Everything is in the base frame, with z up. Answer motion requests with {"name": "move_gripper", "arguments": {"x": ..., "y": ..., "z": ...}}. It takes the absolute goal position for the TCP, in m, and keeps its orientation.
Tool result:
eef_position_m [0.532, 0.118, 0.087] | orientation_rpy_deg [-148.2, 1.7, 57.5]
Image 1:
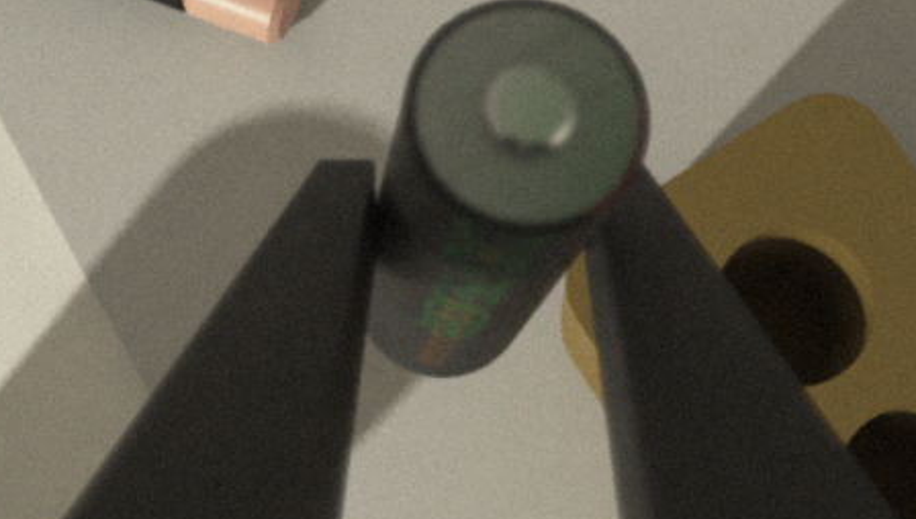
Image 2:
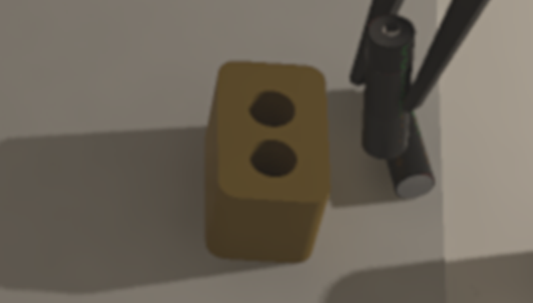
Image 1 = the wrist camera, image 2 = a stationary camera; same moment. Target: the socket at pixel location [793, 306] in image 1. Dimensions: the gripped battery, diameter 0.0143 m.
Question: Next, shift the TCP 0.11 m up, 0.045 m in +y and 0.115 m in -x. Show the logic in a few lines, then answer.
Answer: Now at [0.532, 0.118, 0.087]
Move by [-0.115, 0.045, 0.110]
x: 0.532 - 0.115 = 0.417
y: 0.118 + 0.045 = 0.163
z: 0.087 + 0.110 = 0.197
Final answer: {"name": "move_gripper", "arguments": {"x": 0.417, "y": 0.163, "z": 0.197}}
